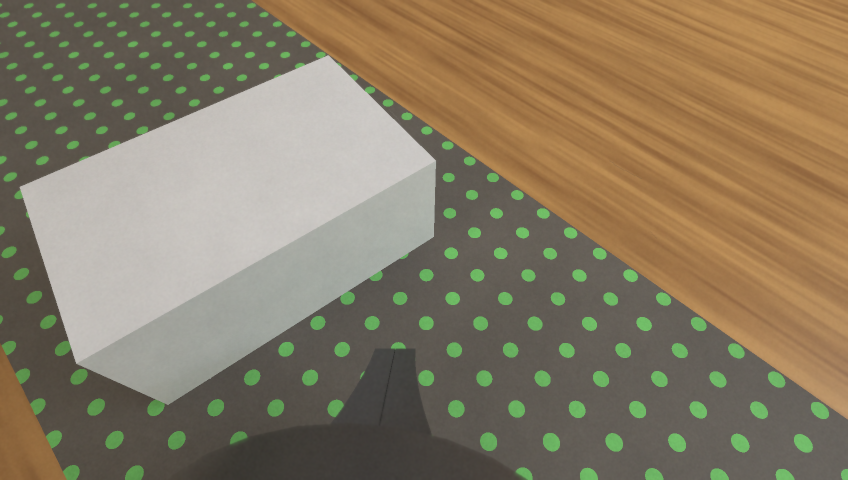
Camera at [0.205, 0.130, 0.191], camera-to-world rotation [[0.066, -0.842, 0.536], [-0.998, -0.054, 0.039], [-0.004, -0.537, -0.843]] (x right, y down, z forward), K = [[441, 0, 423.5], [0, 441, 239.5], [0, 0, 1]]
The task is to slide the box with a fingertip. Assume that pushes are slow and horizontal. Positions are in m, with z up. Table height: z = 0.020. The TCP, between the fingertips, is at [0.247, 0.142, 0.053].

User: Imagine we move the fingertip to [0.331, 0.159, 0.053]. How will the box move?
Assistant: It slides, and turns counterclockwise by about 25° (seen from above).

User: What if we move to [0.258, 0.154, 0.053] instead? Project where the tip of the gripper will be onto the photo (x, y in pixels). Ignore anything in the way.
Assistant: [365, 323]

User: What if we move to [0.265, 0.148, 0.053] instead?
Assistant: [383, 306]
